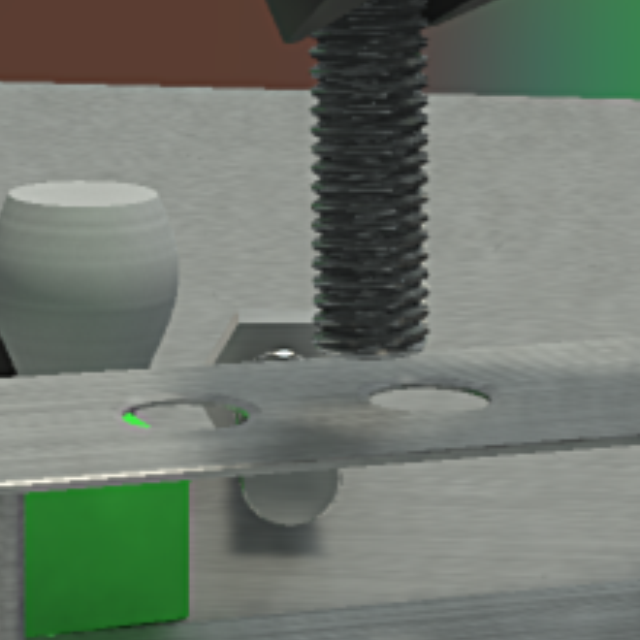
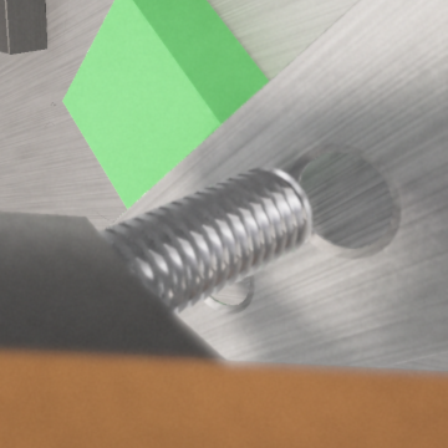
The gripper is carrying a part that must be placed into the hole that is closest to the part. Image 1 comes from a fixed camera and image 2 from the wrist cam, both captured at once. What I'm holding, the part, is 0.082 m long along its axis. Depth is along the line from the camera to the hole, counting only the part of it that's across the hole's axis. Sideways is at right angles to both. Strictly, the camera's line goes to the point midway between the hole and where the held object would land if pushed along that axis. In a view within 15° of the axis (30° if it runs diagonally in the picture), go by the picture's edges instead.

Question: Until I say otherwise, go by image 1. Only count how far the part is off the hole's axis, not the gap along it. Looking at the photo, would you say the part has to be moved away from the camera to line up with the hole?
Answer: No
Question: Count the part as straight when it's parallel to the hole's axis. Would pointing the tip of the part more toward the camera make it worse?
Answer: No
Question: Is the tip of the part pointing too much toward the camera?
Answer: No
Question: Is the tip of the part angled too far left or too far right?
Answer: Too far right
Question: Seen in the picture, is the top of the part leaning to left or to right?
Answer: left
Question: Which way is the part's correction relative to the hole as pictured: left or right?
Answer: Right
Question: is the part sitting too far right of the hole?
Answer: no
